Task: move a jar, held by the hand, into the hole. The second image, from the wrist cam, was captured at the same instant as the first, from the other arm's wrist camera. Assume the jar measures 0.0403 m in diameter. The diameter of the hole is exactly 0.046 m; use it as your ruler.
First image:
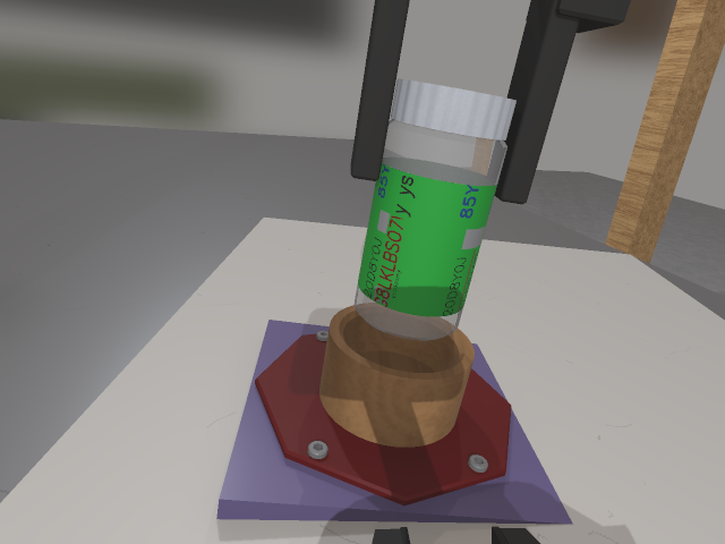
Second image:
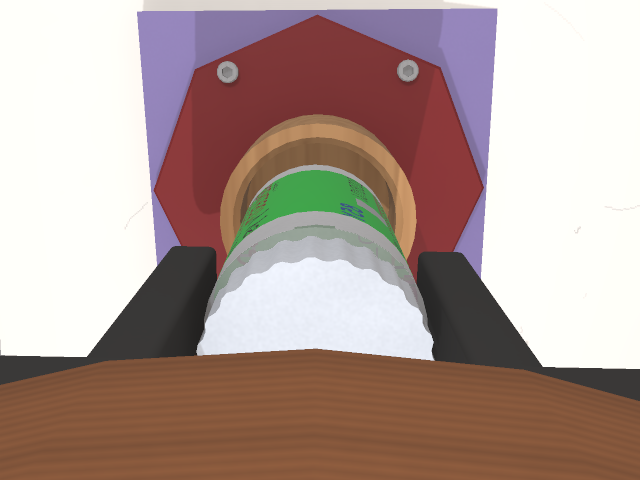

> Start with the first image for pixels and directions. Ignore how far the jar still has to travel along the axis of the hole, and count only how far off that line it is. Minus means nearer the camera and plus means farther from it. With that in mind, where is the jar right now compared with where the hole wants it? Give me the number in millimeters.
-1.3 mm
